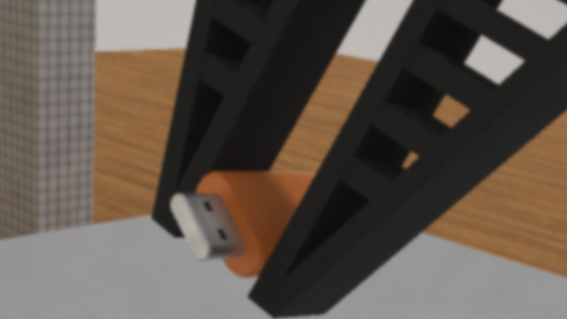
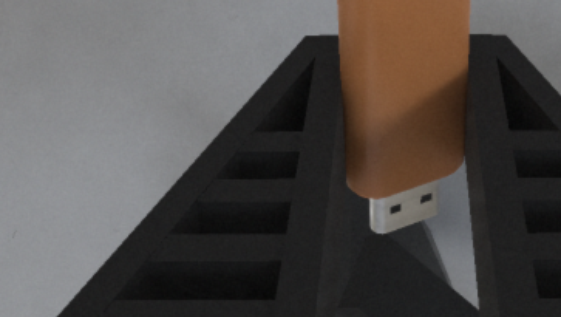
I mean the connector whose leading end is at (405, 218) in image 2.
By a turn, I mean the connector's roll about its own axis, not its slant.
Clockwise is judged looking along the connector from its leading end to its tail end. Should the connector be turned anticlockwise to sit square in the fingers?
Yes
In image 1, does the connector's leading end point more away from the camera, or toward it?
Toward
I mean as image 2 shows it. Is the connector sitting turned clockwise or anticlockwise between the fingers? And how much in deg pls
Anticlockwise, 26°
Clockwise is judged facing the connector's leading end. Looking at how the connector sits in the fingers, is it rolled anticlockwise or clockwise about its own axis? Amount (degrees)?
Clockwise, 26°
